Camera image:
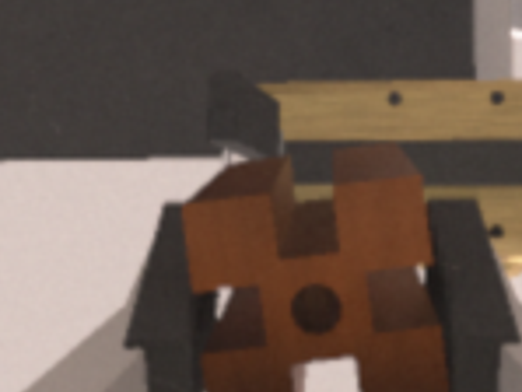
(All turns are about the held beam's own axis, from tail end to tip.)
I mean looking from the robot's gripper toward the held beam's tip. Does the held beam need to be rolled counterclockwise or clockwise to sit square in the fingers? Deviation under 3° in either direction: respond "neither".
clockwise
